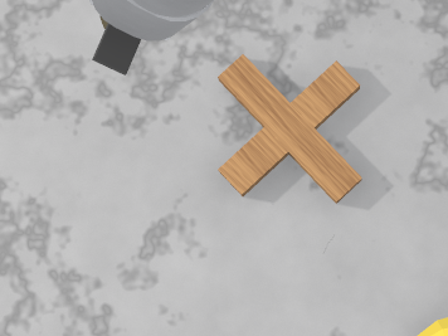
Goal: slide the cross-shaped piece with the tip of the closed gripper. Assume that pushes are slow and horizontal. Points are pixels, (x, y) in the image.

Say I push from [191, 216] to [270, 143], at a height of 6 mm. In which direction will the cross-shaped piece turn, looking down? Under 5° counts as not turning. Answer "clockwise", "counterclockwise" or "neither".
neither
